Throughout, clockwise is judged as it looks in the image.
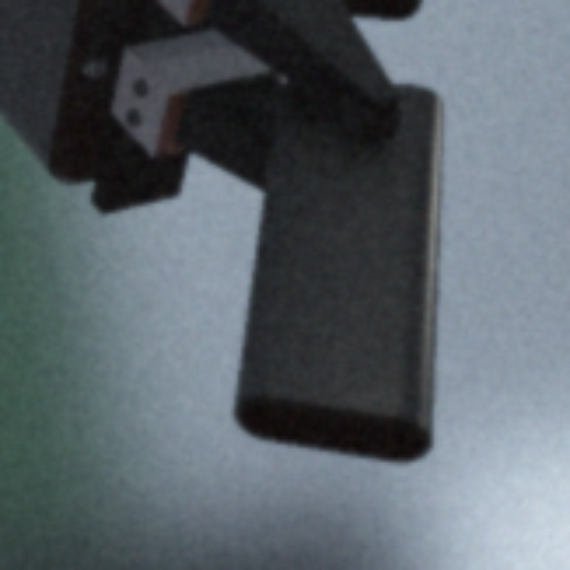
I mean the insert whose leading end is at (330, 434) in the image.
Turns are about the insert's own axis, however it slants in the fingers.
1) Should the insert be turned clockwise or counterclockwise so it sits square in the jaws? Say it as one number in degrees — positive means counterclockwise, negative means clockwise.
-10
